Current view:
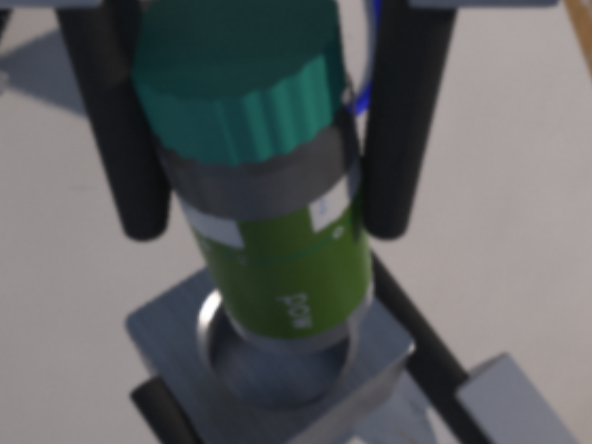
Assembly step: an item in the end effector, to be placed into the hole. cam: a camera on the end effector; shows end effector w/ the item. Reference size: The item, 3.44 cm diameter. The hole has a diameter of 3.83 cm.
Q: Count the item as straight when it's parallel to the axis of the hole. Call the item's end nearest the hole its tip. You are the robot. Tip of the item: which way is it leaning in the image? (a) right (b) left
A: a

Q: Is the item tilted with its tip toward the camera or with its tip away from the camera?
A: It's tilted 7° with its tip toward the camera.

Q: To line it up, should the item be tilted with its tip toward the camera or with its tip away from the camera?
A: Tilt it 7° with its tip away from the camera.

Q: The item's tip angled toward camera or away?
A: toward

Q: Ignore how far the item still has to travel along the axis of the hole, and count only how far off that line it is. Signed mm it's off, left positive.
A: -5.3 mm

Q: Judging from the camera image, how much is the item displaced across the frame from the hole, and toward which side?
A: 5.3 mm toward the right

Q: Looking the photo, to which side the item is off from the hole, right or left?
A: Right
